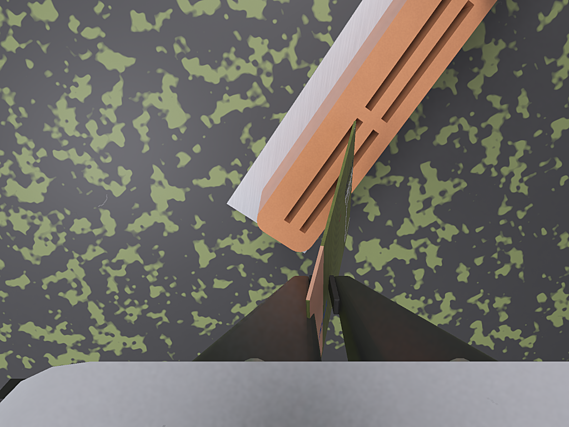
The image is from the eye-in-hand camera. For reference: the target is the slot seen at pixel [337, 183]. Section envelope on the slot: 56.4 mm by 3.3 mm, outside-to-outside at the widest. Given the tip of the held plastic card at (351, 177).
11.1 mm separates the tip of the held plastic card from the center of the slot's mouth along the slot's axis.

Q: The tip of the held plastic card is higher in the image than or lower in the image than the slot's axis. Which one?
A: higher
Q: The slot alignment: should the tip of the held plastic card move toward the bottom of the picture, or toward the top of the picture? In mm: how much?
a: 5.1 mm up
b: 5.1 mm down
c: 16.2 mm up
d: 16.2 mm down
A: b
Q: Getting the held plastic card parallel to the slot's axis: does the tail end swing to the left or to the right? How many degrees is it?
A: right, 15°
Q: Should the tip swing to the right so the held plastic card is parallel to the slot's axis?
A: no
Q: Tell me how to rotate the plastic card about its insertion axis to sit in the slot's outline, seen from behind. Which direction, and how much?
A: Clockwise, 34 degrees
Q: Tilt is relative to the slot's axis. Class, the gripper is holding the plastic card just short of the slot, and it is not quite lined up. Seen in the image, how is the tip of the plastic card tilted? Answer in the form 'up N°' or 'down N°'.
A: up 24°
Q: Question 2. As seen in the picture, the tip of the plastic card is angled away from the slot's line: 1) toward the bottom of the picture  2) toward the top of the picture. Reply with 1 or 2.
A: 2
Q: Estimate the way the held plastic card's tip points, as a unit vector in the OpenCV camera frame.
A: [0.25, -0.65, 0.72]
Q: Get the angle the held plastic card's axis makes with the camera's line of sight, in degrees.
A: 37°
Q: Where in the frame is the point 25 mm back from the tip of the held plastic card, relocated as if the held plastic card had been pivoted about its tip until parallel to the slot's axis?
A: (362, 192)
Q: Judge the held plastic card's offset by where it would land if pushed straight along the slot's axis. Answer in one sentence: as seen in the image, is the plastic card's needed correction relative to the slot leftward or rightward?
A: Its needed correction is leftward.
